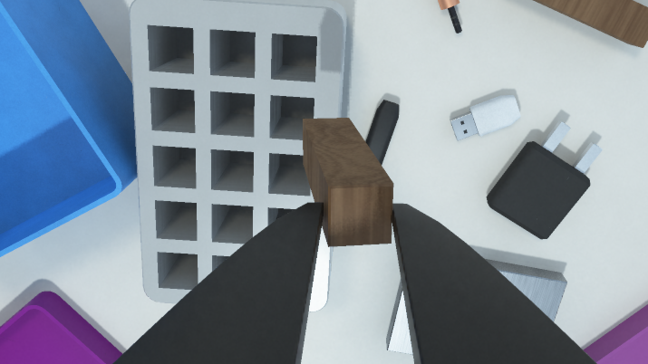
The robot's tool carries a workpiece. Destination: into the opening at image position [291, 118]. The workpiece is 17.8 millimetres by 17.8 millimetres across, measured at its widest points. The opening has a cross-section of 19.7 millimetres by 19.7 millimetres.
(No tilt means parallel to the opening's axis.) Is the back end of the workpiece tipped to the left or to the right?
right
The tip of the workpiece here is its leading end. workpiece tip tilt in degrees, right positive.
-10
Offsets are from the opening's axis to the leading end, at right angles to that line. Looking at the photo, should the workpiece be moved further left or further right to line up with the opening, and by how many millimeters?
Further left, 17.4 mm
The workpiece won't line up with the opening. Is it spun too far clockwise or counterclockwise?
It's spun 3° too far counterclockwise.
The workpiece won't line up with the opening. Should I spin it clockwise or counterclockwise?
Spin it 3° clockwise.
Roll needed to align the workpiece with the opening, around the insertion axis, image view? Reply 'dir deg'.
cw 3
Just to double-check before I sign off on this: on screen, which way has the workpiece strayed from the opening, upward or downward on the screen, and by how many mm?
Upward, 1.0 mm
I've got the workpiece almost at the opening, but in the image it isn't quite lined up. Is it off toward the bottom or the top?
top
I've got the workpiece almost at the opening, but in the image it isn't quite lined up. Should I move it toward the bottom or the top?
bottom
